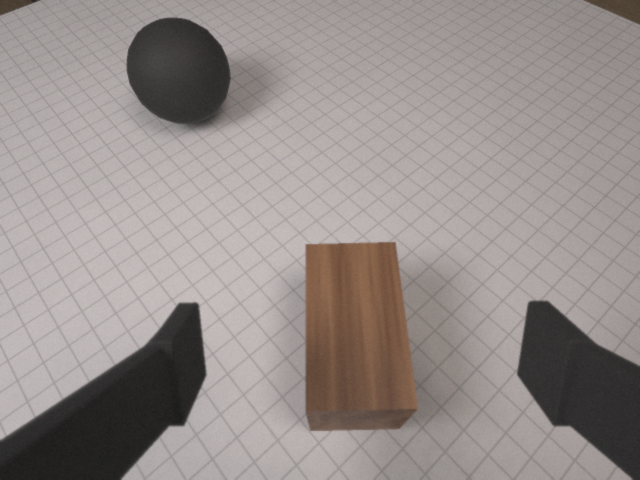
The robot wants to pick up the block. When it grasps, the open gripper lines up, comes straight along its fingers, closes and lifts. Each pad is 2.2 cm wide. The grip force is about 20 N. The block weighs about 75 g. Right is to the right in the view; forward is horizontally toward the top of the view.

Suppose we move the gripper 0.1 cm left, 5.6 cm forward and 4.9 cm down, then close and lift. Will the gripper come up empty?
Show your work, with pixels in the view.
Open fingertips: (245, 257) and (446, 256)
Their height above the table: 3.3 cm
Way in: clear.
The fingers overlap it by 3.3 cm from their tips.
Width at the pads: 3.9 cm
Once gripped, the pads press on it head-on.
Weight: about 75 g
Center of mass: (352, 337)
The pads can hold that.
Answer: No

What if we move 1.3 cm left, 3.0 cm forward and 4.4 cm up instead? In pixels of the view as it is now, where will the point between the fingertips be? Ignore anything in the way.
(315, 159)

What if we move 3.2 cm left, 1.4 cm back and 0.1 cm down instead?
(247, 388)

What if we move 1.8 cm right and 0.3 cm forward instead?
(421, 330)

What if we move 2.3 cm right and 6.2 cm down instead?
(406, 389)

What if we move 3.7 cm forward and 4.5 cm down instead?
(350, 290)

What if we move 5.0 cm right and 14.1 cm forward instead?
(453, 46)

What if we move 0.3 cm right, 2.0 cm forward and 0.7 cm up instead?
(370, 268)
